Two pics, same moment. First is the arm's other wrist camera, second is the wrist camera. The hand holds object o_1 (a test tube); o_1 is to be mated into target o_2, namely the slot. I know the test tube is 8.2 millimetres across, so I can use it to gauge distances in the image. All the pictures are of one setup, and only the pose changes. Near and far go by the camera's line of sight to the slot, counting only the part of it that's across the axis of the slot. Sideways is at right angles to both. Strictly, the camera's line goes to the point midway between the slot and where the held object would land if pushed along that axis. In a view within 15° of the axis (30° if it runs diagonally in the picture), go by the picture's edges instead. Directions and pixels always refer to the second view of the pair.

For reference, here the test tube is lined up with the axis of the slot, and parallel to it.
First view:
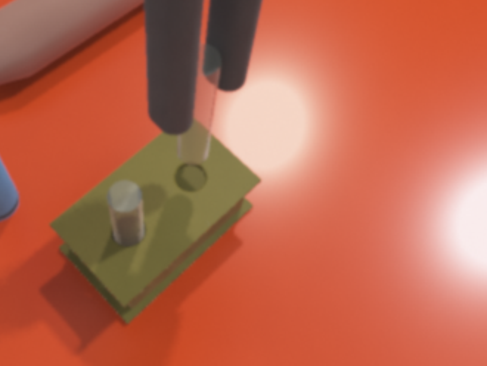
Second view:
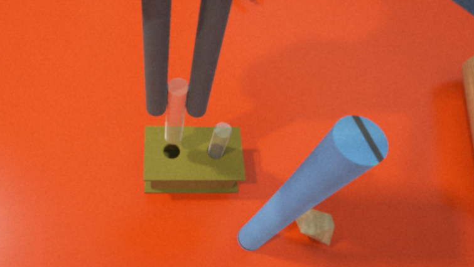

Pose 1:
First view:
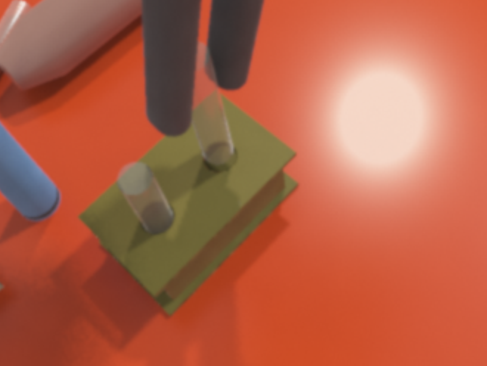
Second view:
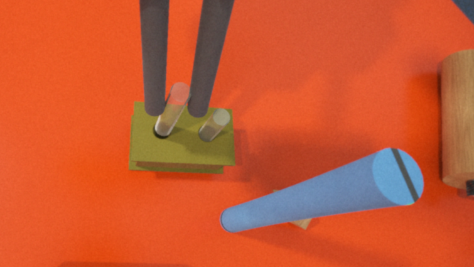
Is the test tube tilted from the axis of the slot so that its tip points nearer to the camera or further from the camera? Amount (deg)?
0.2 degrees further
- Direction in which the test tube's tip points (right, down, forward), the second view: [-0.21, 0.34, 0.92]

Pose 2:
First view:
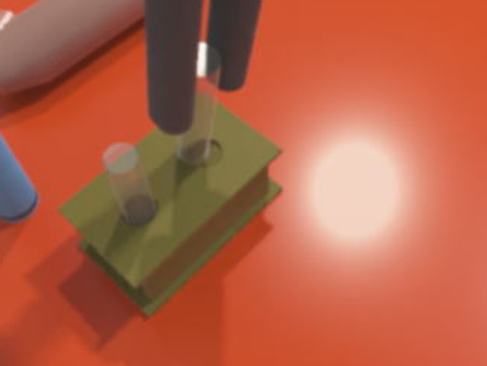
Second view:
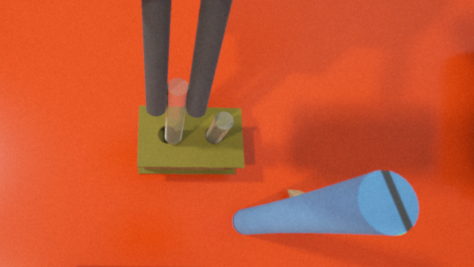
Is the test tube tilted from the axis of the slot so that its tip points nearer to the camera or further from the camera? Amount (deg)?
11.0 degrees nearer
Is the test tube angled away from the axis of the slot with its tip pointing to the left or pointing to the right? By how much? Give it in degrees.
3.9 degrees right
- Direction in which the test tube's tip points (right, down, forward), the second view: [-0.07, 0.49, 0.87]
